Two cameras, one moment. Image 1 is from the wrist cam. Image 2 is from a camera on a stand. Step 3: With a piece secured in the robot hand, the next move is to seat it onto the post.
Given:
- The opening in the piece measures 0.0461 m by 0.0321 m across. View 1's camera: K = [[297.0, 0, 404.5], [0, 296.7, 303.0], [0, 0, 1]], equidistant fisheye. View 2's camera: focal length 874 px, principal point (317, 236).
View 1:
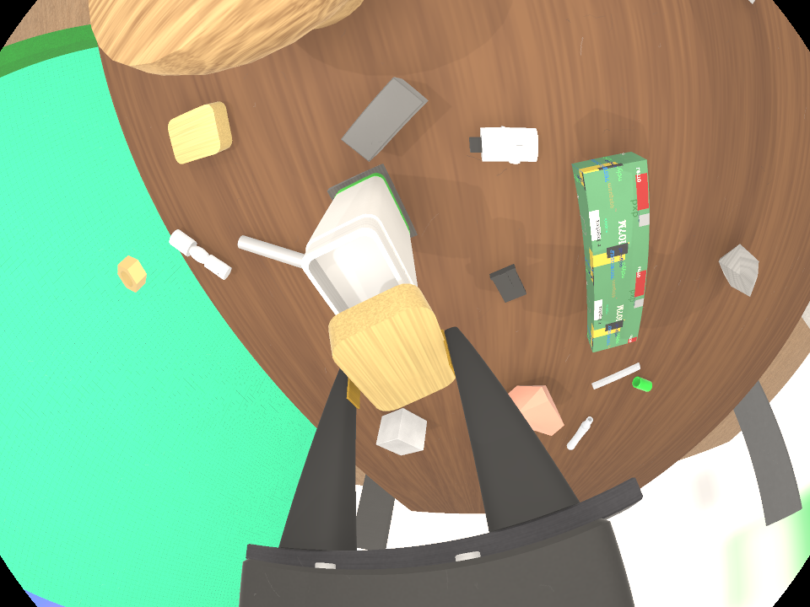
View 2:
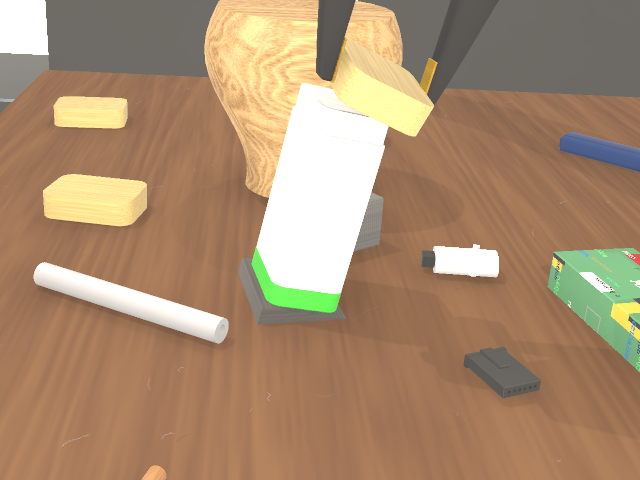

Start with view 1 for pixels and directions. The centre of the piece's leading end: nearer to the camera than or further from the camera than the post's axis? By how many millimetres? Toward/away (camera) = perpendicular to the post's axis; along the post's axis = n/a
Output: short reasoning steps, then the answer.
View 1: leading end at (392, 342), post at (362, 290)
View 2: leading end at (367, 99), post at (344, 101)
Let g be the gap along the axis, d the offset away from view 1's camera, and s the offset to the right in view 1
s ≈ 12.8 mm
In view 1 it looks 19.4 mm out along the axis: 0.56 g + 0.82 d - 0.08 s = 19.4
In view 2 it looks 3.3 mm out along the axis: 0.98 g - 0.18 d - 0.03 s = 3.3
Solving: g = 7.4 mm, d = 19.9 mm
=> 19.9 mm further
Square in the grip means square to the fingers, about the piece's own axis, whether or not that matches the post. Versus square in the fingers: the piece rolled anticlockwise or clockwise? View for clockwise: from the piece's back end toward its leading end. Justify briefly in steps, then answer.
Across its leading end, its midline runs from (352, 361) to (434, 323)
Square in the fingers, that would run from (353, 363) to (432, 320)
So it's rolled about 5° clockwise
=> Clockwise
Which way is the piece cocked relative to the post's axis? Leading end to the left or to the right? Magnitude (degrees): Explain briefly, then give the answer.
Leading end at (392, 342)
10 mm back along its center line: (399, 360)
If it were straight, that would be at (392, 361)
The difference has a component of 6.4 px to the right
At about 2.62 px/mm, that's 6.4 / 2.62 = 2.4 mm
Its back end leans asin(2.4 / 10) = 14° that way, so its leading end points to the left
=> 14° left
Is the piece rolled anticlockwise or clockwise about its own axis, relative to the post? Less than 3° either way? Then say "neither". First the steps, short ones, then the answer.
Across its leading end, its midline runs from (352, 361) to (434, 323)
Matched to the post, that would run from (353, 363) to (433, 321)
So it's rolled about 4° clockwise
=> Clockwise
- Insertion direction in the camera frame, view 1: [-0.05, -0.59, 0.81]
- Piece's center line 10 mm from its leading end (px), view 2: (380, 78)
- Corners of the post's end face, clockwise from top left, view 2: (299, 81), (362, 95), (393, 122), (323, 107)
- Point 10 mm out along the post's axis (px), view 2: (350, 79)
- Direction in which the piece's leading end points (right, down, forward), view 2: [-0.48, 0.80, 0.36]
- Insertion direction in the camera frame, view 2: [-0.26, 0.91, 0.33]
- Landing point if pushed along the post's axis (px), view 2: (362, 116)
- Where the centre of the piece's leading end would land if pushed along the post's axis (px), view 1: (392, 331)
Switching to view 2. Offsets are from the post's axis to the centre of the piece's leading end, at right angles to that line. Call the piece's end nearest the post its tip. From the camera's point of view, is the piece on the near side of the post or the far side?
The near side.
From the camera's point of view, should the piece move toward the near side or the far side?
Toward the far side.
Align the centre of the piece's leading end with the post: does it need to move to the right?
No
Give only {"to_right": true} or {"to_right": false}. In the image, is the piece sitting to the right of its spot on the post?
{"to_right": true}
